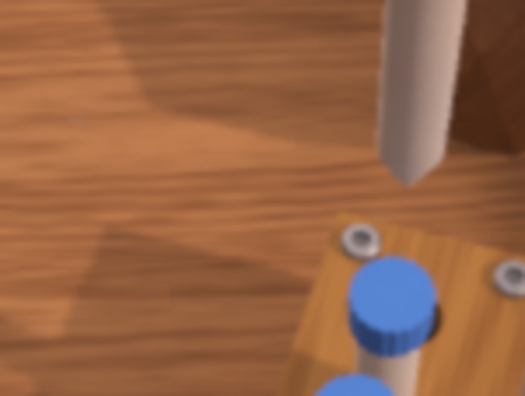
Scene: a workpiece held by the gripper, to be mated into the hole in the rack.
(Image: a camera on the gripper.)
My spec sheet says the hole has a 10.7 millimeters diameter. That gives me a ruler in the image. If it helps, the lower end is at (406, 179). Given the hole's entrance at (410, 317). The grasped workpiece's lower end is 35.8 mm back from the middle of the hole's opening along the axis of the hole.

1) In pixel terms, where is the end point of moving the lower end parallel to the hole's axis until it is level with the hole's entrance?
(395, 303)
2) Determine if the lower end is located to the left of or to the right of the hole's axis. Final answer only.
left
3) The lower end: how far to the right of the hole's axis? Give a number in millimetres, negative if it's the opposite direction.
-2.6
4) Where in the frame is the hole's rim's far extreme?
(412, 288)
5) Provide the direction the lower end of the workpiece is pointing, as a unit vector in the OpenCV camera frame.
[0.00, 0.43, 0.90]
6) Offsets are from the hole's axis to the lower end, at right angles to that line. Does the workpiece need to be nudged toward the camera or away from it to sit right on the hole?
Toward it
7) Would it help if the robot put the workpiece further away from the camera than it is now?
No
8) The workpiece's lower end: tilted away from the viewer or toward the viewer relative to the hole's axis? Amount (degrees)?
2° away
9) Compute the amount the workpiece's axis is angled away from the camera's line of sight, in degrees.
32
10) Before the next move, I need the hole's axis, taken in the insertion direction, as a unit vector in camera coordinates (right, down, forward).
[0.00, 0.46, 0.89]
